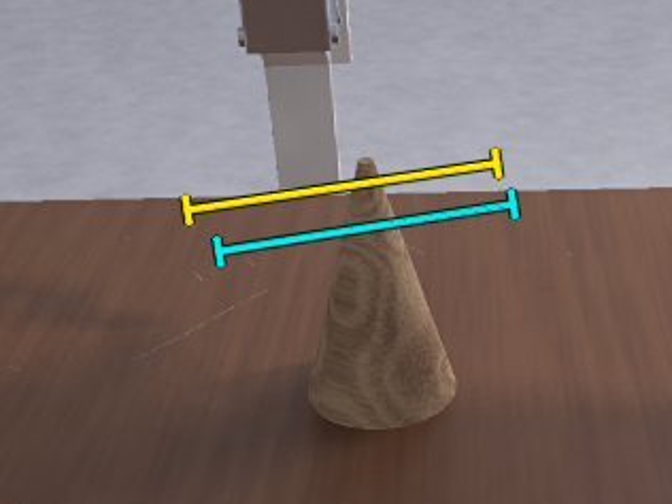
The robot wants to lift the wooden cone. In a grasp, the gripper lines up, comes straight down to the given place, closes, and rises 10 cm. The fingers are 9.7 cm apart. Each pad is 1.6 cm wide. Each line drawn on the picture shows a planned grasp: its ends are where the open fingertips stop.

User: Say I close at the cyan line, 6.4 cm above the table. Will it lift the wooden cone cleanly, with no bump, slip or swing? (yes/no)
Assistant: yes
